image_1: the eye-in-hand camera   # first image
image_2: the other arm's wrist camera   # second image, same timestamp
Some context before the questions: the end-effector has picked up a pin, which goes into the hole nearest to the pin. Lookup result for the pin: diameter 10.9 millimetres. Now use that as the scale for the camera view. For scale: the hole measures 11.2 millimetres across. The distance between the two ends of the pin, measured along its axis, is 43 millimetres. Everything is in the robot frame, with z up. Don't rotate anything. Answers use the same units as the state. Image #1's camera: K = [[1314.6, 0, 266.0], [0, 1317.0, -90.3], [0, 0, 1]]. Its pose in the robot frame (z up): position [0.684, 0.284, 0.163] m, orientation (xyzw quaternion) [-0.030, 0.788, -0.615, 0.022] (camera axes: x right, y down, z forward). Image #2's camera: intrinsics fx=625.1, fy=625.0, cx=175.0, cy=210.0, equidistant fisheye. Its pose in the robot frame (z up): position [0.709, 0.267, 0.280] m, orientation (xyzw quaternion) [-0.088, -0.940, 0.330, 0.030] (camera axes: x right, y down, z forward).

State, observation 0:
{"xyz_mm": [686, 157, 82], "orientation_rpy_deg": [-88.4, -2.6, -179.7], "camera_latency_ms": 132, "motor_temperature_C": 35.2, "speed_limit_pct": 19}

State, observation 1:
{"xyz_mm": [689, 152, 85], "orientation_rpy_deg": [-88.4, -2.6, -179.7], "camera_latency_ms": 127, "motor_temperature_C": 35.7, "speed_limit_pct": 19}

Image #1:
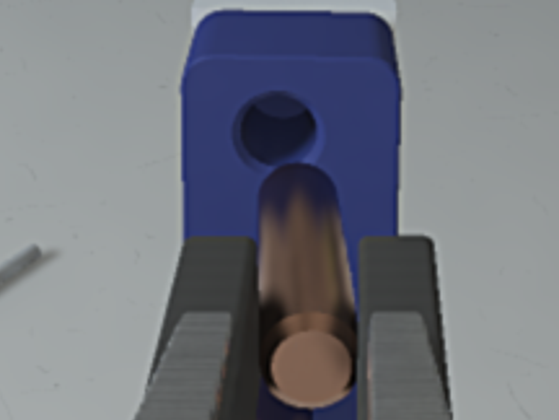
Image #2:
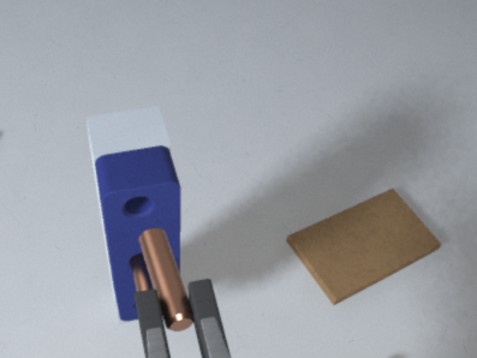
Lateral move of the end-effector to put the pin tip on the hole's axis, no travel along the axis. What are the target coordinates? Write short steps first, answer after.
Now at [689, 152, 85]
Move by [3, 0, 4]
x: 689 + 3 = 692
y: 152 + 0 = 152
z: 85 + 4 = 89
=> [692, 152, 89]
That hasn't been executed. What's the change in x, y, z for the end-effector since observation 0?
[3, -5, 3]
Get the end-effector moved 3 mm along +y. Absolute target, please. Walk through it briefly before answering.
Now at [689, 152, 85]
Move by [0, 3, 0]
x: 689 + 0 = 689
y: 152 + 3 = 155
z: 85 + 0 = 85
=> [689, 155, 85]
